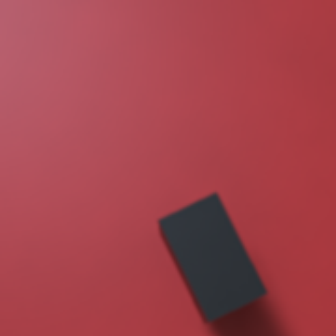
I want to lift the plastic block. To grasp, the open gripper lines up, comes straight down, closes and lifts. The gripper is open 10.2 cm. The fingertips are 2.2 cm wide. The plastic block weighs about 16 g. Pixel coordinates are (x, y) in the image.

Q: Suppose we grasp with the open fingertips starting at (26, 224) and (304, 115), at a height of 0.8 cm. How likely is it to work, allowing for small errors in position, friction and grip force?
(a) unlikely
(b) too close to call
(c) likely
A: a
